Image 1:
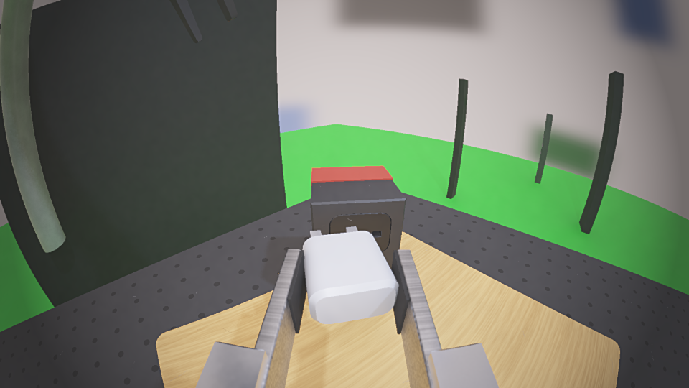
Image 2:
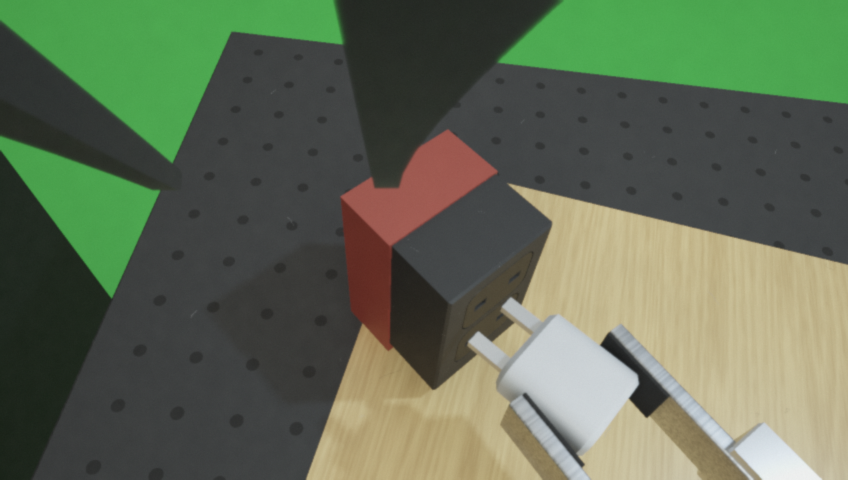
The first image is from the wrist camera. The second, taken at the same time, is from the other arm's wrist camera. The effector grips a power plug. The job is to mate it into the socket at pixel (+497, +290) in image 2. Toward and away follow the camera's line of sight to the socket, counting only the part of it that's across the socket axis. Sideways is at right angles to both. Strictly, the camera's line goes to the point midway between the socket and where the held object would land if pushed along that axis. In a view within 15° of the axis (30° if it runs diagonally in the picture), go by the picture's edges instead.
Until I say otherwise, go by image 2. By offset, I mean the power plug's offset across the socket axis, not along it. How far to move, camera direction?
18.8 mm away from the camera.
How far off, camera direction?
18.8 mm too close to the camera.
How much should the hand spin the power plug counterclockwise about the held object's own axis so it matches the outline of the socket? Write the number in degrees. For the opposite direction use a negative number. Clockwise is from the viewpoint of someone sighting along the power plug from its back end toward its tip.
0.0
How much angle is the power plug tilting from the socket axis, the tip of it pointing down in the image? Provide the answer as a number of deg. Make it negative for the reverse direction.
5.3
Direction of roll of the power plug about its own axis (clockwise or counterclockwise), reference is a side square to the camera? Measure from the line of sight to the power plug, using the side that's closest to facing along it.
clockwise
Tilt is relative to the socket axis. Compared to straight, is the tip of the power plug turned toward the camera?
Yes
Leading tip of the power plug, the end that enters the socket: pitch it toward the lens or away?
Away
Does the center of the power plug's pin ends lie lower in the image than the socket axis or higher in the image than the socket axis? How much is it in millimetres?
12.0 mm lower
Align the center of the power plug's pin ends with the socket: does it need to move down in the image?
no
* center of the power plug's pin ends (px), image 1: (333, 231)
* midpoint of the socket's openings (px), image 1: (360, 235)
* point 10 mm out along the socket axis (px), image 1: (362, 243)
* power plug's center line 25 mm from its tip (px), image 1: (340, 256)
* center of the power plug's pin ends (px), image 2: (488, 320)
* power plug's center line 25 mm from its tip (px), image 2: (536, 359)
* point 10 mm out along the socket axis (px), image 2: (513, 305)
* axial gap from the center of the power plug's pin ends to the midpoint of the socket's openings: 10.9 mm
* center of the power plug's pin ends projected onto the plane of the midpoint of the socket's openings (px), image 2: (470, 302)
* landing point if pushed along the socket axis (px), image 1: (332, 222)
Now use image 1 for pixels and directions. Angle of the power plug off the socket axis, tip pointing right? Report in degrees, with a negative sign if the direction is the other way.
-6.1
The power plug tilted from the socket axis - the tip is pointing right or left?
left
